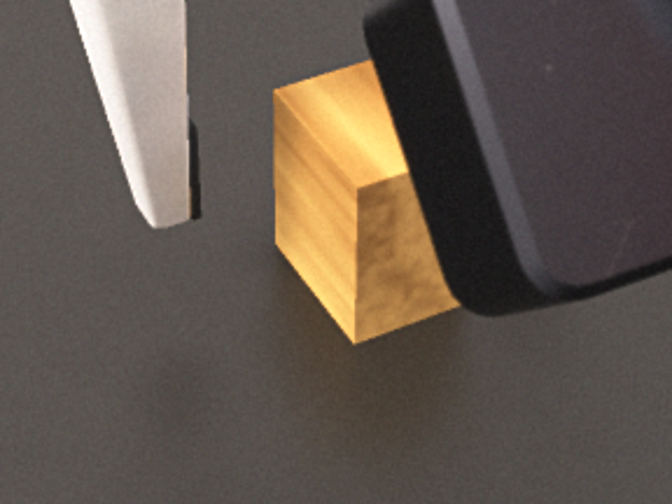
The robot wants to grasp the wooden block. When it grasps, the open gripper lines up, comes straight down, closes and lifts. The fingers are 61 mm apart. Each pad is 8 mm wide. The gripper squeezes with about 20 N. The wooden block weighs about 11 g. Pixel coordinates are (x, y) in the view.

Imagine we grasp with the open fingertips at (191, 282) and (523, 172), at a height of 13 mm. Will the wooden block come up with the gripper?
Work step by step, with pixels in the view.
Way in: clear.
The fingers overlap it by 19 mm from their tips.
Width at the pads: 19 mm
Once gripped, the pads press on it head-on.
Weight: about 11 g
Center of mass: (369, 198), 2 mm horizontally from the middle of where it's gripped
The pads can hold that.
Answer: Yes.
